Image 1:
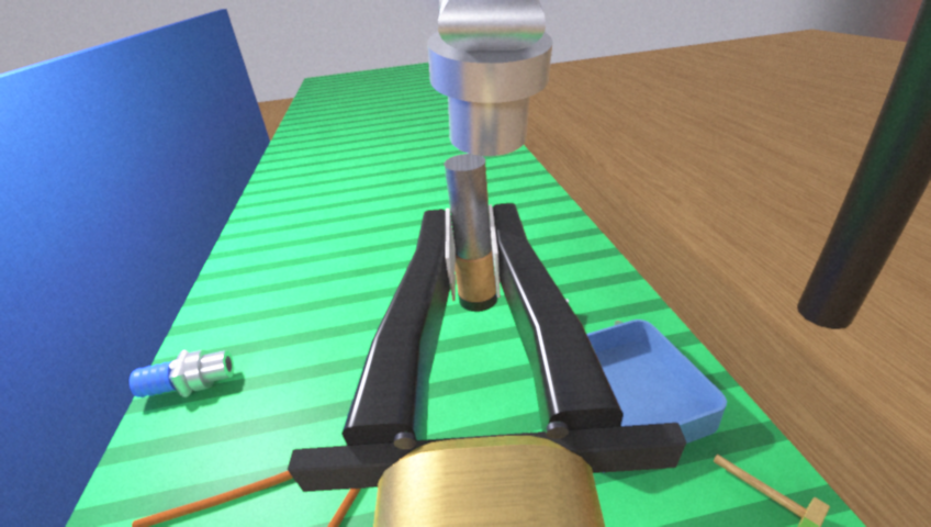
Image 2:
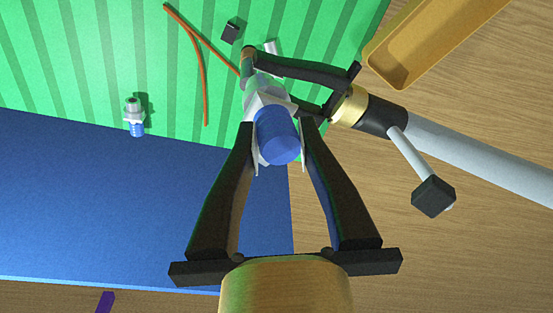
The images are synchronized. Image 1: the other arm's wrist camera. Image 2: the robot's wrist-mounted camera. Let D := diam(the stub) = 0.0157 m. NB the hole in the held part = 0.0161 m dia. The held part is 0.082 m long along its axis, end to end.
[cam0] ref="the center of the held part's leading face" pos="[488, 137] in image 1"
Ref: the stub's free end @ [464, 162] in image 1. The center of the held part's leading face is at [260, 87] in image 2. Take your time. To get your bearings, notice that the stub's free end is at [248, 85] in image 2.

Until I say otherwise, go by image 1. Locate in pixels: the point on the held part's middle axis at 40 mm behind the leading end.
[490, 9]
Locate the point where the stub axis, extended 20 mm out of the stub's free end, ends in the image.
[459, 108]
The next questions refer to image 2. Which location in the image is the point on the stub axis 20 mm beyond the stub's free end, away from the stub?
[247, 97]
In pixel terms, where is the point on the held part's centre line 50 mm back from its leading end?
[272, 121]
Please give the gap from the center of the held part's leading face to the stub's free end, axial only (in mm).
11.9 mm
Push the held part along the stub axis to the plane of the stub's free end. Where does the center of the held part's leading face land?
[260, 80]
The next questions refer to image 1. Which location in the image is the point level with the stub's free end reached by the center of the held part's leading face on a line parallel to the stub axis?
[490, 168]
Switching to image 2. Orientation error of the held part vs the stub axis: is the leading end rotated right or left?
Left
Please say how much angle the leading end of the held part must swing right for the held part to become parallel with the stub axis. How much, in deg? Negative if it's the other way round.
9
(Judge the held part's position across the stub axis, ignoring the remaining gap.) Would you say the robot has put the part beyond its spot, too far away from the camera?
No
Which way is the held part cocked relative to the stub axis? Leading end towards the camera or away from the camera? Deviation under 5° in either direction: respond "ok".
ok
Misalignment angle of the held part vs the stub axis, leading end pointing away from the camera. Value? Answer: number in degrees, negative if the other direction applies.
1
